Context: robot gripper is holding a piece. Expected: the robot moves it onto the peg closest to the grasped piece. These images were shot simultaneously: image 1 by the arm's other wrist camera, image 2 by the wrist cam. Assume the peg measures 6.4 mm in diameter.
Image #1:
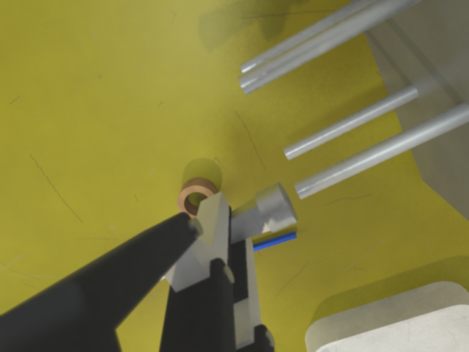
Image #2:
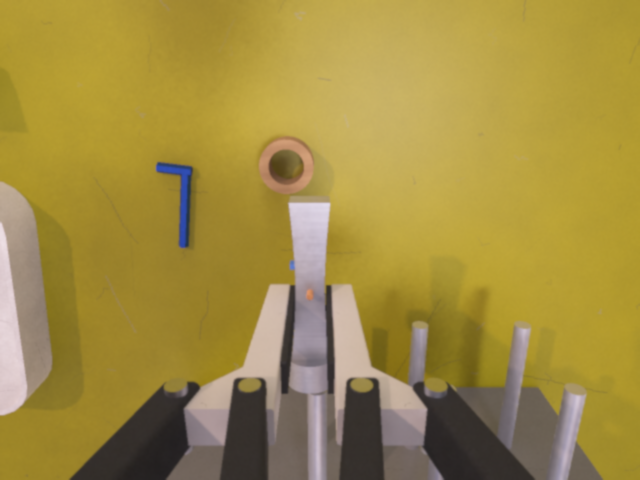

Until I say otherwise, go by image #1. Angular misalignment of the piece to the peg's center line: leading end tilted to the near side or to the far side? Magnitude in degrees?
0°
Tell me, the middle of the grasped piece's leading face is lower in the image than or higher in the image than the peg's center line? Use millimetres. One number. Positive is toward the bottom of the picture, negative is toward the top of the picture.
1.9
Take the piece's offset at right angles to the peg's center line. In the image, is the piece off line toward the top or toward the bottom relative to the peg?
Toward the bottom
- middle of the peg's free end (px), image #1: x=297, y=191
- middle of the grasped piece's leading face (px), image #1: x=288, y=201
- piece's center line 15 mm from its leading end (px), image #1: x=251, y=218
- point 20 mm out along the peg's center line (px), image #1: x=247, y=214
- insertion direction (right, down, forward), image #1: [0.88, -0.44, -0.20]
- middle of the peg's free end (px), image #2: x=317, y=389
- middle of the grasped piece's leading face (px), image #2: x=310, y=378
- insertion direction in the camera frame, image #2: [0.00, 0.95, 0.33]
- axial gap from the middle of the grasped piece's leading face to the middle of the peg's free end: 4.3 mm
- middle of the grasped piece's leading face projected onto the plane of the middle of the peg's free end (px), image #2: x=311, y=389
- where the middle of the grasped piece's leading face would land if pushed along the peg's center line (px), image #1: x=299, y=196
